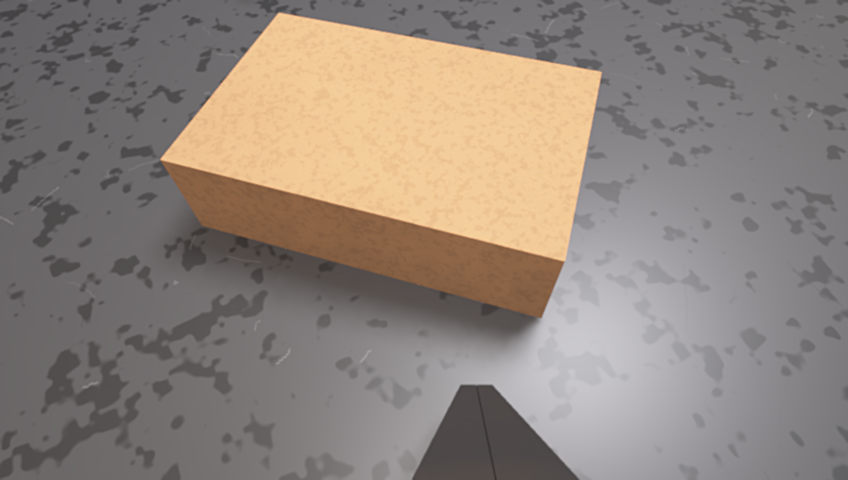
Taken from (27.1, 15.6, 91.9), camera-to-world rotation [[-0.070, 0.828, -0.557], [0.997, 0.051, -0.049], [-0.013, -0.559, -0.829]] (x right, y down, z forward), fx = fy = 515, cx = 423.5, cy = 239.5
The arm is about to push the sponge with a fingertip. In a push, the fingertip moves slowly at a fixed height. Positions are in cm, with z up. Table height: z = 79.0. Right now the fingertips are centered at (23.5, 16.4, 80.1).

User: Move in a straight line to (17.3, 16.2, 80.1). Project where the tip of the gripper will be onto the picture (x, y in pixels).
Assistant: (471, 188)

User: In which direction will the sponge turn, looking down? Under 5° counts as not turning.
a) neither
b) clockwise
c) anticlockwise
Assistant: c
